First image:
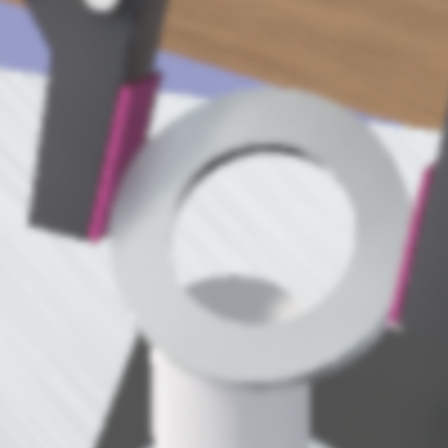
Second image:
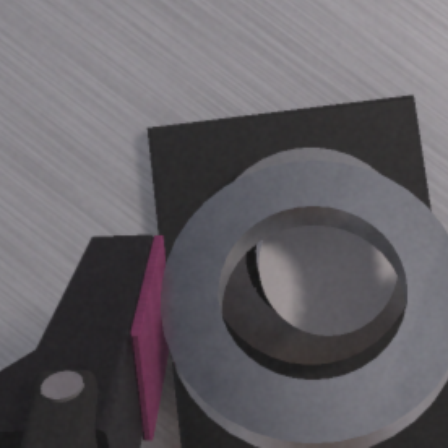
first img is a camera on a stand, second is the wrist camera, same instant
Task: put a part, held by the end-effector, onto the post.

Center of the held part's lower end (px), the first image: [265, 244]
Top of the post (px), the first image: [230, 327]
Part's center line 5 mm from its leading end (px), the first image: [261, 234]
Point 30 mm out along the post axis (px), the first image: [228, 171]
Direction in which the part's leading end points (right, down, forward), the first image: [0.02, 0.39, 0.92]
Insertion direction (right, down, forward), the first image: [-0.06, 0.81, 0.59]
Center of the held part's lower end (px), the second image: [313, 305]
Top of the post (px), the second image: [328, 263]
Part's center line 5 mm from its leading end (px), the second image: [312, 289]
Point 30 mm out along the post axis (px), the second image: [348, 274]
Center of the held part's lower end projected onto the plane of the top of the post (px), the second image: [307, 298]
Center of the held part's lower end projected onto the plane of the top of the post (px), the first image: [266, 308]

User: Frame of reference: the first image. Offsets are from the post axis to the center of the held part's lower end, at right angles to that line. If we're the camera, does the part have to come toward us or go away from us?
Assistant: toward us

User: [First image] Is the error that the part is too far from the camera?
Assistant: Yes

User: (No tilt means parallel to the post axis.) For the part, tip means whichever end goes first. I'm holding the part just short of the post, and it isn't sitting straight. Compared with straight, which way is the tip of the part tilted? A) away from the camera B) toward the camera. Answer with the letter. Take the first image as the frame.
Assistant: A

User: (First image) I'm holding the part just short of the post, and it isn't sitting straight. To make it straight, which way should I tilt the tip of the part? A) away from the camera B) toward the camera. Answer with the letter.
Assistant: B

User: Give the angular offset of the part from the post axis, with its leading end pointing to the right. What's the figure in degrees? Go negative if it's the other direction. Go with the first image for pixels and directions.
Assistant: 7

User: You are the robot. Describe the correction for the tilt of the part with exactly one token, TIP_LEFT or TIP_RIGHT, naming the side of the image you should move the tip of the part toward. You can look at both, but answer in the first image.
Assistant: TIP_LEFT

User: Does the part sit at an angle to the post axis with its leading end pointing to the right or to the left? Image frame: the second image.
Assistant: Right

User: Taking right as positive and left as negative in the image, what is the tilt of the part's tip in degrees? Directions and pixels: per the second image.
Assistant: 4°

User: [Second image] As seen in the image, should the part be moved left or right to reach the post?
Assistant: Right
